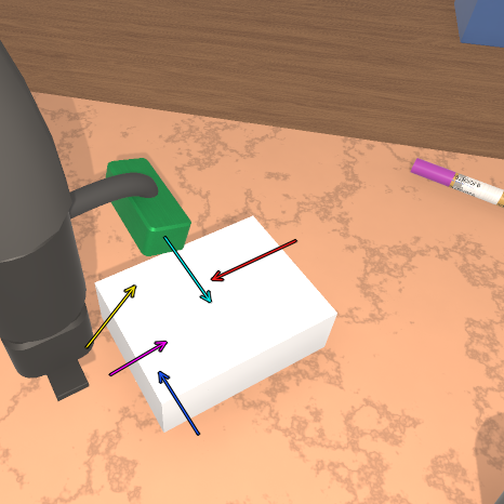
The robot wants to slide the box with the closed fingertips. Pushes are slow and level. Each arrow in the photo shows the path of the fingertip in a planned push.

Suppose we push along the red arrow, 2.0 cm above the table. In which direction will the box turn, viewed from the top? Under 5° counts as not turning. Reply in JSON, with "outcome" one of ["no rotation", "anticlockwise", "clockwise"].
{"outcome": "anticlockwise"}
